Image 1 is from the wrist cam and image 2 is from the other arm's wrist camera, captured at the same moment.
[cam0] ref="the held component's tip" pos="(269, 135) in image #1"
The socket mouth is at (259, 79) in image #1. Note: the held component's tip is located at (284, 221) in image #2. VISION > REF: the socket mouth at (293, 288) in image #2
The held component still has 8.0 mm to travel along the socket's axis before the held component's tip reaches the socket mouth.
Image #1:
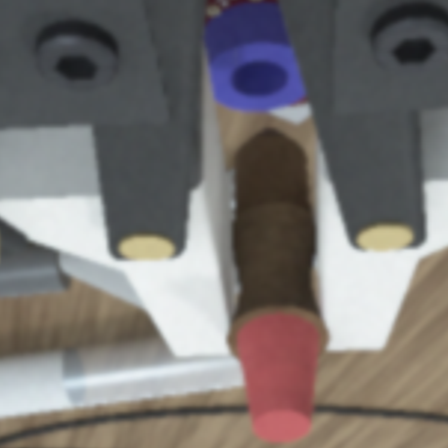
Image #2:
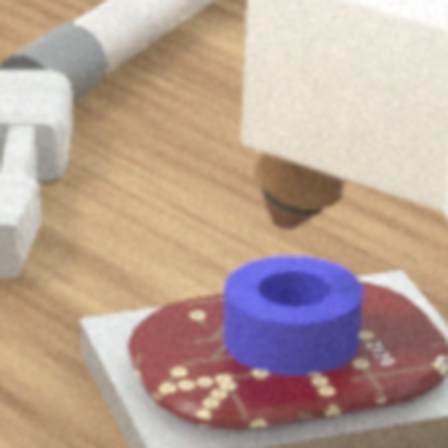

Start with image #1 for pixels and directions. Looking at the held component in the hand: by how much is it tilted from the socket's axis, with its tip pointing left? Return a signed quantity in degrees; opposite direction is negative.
-1
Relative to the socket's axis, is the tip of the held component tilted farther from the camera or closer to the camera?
farther
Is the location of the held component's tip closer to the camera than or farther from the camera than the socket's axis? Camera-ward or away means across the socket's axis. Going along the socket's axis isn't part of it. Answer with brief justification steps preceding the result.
Image #1: tip at (269, 135), socket at (259, 79)
Image #2: tip at (284, 221), socket at (293, 288)
Let g be the gap along the axis, d the offset away from image #1's camera, and s the offset to the right in image #1
s ≈ 0.8 mm
In image #1 it looks 7.0 mm out along the axis: 0.81 g + 0.59 d = 7.0
In image #2 it looks -1.2 mm across the axis (right is positive): -0.87 d - 0.49 s = -1.2
Solving: g = 8.0 mm, d = 0.9 mm
Answer: farther
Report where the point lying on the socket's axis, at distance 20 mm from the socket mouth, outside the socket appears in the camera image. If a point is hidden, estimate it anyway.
(267, 215)
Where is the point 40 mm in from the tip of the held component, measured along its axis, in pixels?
(280, 391)
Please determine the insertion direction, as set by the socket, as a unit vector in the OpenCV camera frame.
[-0.05, -0.93, 0.36]
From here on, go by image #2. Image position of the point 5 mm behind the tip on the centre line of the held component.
(297, 182)
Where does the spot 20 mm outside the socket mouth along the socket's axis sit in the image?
(300, 112)
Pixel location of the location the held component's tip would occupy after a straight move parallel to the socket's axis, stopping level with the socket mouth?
(281, 289)
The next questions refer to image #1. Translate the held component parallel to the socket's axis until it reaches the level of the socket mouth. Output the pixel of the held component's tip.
(266, 83)
